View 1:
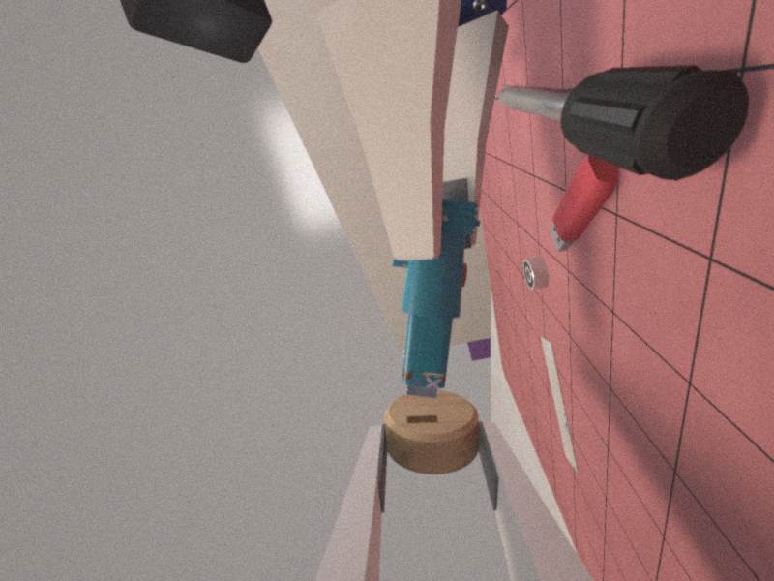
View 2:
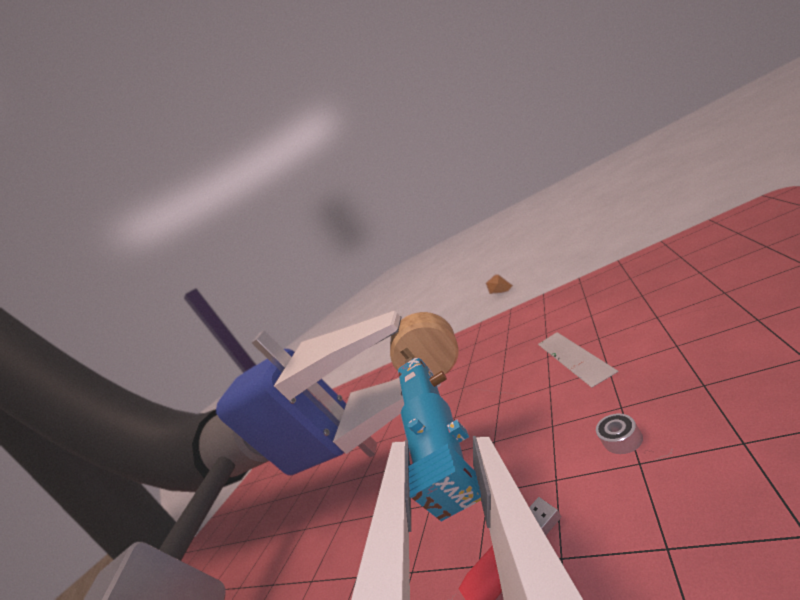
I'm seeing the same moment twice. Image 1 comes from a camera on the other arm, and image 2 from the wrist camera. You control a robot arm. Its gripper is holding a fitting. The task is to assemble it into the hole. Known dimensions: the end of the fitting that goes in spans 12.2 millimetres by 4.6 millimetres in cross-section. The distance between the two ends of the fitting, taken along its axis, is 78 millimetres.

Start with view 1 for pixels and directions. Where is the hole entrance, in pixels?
[422, 419]

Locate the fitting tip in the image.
[421, 394]

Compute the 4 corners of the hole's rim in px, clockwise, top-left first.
[406, 416], [437, 415], [438, 422], [406, 423]

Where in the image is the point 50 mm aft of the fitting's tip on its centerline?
[434, 274]

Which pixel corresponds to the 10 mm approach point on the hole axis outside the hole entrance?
[421, 396]

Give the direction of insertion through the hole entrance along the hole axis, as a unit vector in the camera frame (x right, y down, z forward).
[0.06, 0.98, 0.18]

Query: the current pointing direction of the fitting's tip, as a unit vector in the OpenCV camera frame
[-0.09, 0.99, 0.15]

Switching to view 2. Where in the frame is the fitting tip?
[413, 365]

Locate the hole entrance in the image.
[409, 357]

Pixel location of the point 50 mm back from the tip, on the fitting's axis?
[432, 437]

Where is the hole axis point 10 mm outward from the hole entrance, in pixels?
[410, 366]

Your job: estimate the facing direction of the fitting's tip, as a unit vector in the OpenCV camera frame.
[-0.14, -0.47, 0.87]

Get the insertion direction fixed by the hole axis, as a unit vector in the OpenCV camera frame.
[-0.02, -0.39, 0.92]

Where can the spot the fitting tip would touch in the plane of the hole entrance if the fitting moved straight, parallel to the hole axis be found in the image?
[412, 355]

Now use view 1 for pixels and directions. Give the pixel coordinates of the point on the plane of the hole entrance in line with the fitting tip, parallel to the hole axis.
[422, 416]

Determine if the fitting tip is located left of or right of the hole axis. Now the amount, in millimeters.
Right, 0.1 mm

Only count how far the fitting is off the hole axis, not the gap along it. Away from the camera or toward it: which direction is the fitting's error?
Away from the camera.

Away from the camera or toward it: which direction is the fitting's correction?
Toward the camera.

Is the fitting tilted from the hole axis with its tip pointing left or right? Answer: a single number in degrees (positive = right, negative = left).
-8

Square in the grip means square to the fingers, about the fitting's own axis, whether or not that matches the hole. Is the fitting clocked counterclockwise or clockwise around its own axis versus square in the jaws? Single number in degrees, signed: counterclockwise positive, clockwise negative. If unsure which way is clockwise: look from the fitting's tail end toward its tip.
30

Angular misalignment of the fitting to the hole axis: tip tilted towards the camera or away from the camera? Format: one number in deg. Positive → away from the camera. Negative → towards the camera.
-2

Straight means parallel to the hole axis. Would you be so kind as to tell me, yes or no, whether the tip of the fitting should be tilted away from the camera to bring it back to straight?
Yes

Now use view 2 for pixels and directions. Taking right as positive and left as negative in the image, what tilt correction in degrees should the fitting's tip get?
6°
